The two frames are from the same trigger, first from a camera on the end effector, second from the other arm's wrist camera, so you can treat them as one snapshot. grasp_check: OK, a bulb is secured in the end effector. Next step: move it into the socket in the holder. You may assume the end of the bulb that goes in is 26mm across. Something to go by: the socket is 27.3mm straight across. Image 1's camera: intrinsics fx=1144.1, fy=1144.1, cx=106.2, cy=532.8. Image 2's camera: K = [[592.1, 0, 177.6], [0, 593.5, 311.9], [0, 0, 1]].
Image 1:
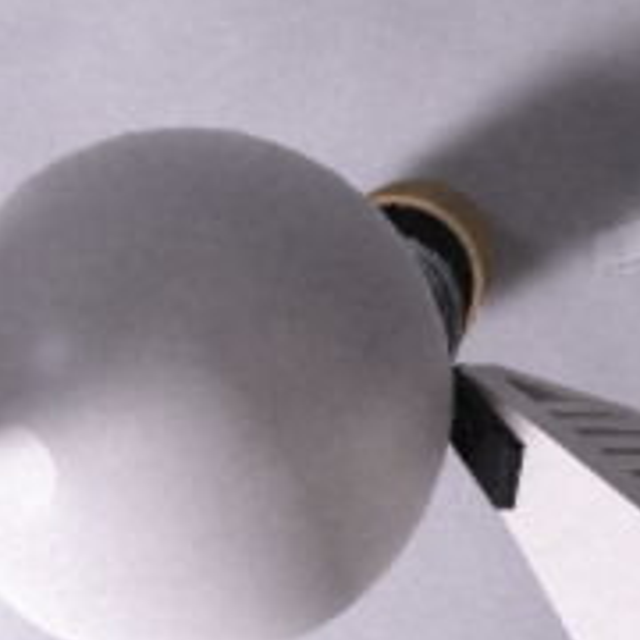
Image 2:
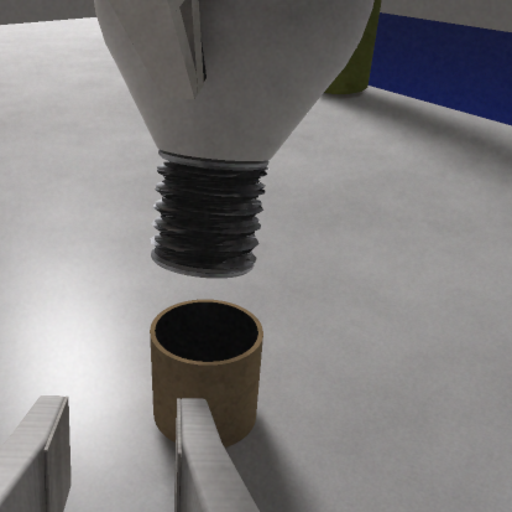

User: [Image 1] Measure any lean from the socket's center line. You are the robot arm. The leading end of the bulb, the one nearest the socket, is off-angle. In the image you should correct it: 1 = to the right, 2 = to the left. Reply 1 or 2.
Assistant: 2
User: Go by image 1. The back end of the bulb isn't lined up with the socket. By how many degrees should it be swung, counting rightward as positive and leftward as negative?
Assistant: +13°
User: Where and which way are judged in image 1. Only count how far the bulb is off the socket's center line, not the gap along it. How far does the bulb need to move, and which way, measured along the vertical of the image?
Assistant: 0.7 mm toward the top
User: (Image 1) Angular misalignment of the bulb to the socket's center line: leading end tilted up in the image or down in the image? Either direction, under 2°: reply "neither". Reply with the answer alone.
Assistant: neither
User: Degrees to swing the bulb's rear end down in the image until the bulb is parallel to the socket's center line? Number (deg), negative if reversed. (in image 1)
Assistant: 1
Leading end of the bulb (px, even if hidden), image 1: (382, 318)
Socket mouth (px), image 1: (388, 288)
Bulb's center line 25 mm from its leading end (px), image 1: (312, 348)
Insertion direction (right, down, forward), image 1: [0.36, -0.36, 0.86]
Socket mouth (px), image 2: (206, 329)
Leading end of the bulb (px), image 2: (202, 262)
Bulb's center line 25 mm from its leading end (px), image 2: (213, 156)
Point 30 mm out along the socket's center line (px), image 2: (208, 225)
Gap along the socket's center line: 21.3 mm
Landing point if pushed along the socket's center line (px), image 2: (200, 333)
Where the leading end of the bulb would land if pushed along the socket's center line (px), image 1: (401, 293)
